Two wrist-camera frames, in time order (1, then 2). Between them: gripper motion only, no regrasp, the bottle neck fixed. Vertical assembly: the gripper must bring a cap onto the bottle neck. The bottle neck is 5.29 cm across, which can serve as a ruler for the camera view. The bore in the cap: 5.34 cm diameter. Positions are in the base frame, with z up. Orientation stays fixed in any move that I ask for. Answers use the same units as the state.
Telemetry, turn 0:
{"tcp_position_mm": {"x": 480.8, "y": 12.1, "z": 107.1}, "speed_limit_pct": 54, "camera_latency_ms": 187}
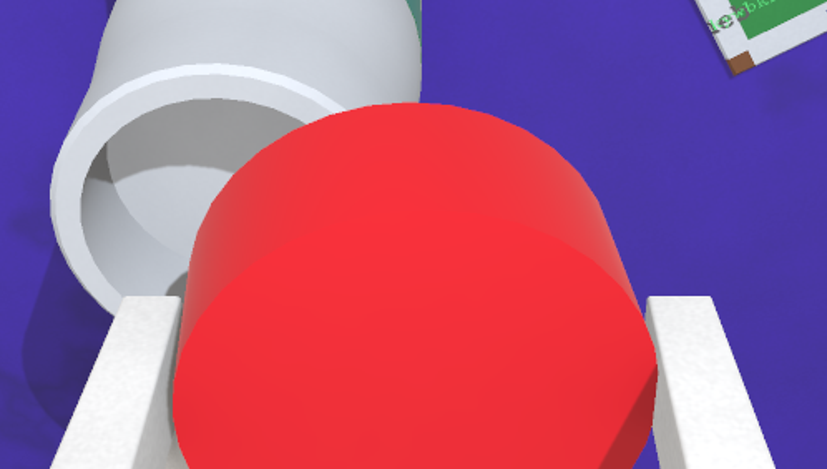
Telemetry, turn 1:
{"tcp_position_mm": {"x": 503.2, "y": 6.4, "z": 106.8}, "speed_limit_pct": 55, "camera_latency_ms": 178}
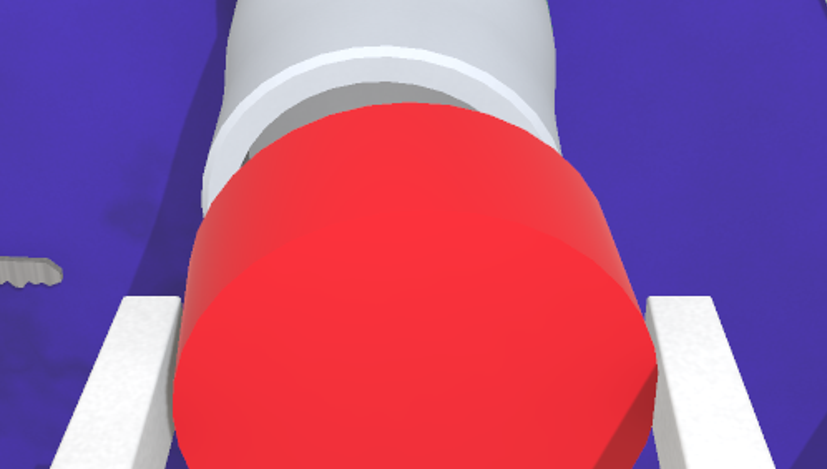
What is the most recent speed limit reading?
55%
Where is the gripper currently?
{"x": 503.2, "y": 6.4, "z": 106.8}
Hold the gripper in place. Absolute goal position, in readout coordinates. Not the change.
{"x": 503.2, "y": 6.4, "z": 106.8}
